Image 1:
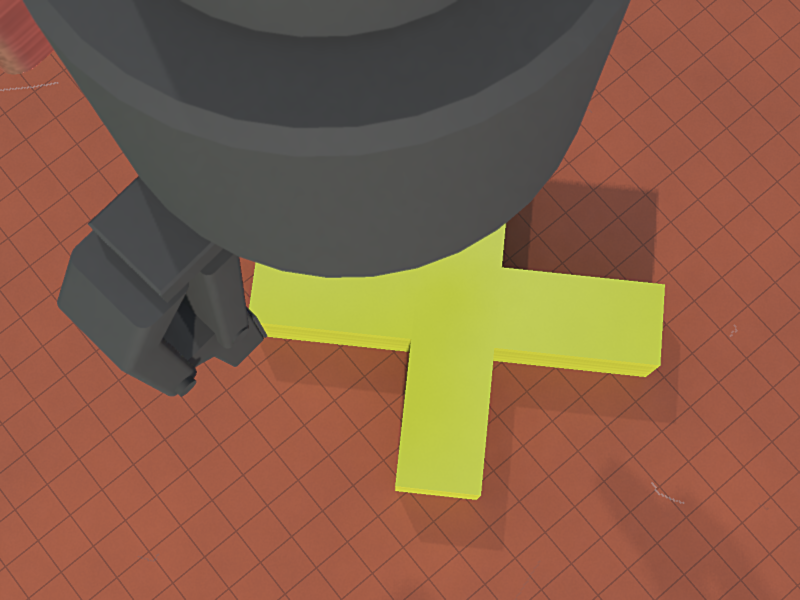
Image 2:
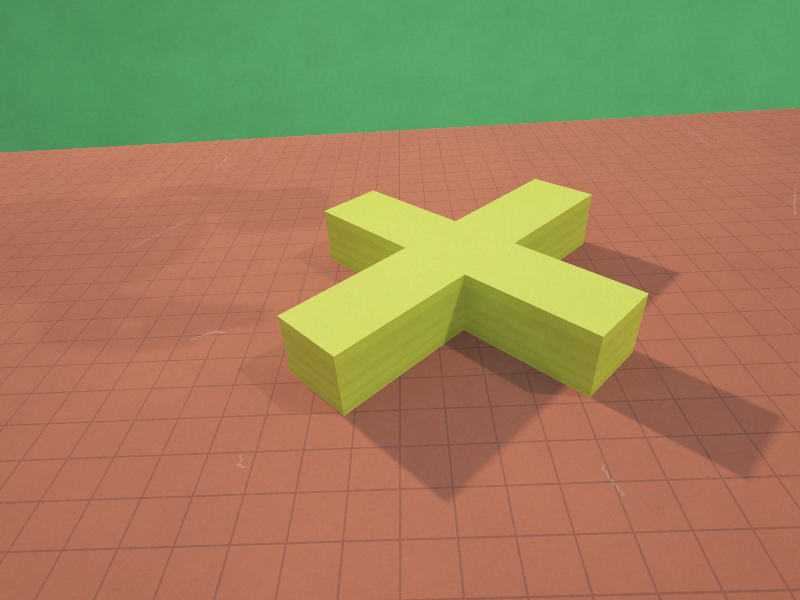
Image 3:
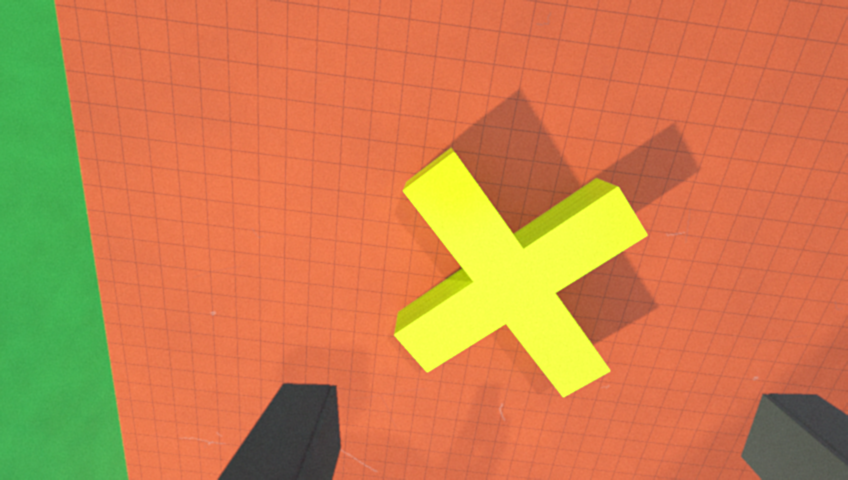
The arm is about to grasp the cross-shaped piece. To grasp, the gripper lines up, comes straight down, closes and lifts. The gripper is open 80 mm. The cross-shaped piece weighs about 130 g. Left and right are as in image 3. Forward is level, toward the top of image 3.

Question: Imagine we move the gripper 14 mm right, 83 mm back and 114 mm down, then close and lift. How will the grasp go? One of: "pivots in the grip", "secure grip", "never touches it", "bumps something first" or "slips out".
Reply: bumps something first

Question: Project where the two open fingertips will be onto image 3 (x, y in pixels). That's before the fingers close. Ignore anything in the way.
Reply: (422, 382) and (569, 385)

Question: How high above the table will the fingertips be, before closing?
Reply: 15 mm

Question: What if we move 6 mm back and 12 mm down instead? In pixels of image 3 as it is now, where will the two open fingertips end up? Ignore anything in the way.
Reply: (353, 397) and (700, 405)

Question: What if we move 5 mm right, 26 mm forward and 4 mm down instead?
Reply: (363, 286) and (803, 294)

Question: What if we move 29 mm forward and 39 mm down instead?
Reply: (364, 220) and (664, 224)

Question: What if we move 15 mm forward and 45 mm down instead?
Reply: (370, 261) and (643, 266)
